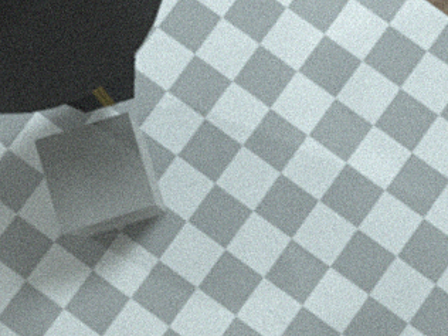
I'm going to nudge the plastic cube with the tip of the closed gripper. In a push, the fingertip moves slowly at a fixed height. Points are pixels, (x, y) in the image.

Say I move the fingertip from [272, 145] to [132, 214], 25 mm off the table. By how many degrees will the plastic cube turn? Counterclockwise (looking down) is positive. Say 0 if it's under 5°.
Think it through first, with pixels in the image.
In the image, it goes mostly left.
The center of mass is at [105, 179]. Projected to the push's height, it's at [98, 174].
The push's line passes below the center of mass.
Pushing left, below the center of mass, turns it clockwise.
Answer: -33
